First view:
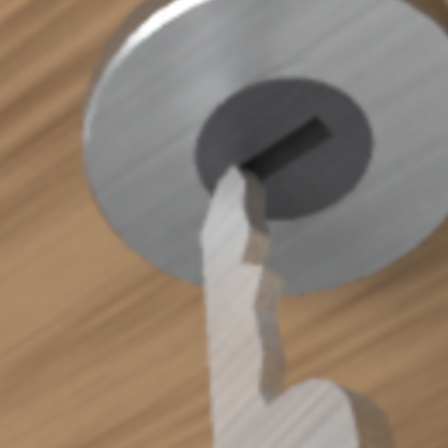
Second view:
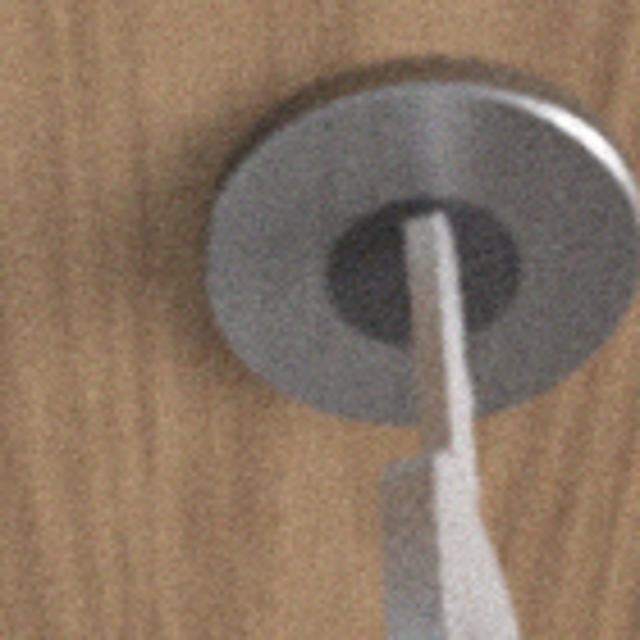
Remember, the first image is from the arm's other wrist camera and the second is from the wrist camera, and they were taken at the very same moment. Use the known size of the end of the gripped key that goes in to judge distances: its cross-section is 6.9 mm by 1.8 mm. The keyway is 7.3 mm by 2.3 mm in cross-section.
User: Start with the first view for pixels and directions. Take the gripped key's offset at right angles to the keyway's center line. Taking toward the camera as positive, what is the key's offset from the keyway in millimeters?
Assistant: -1.8 mm
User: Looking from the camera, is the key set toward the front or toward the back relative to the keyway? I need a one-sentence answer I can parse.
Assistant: It is set toward the back.
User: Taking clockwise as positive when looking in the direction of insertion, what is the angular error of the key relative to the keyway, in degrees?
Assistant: -19.2°
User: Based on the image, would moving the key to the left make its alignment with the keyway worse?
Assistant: Yes
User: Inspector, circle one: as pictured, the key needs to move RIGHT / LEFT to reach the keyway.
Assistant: Right
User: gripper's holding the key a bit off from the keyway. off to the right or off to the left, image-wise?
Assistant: to the left
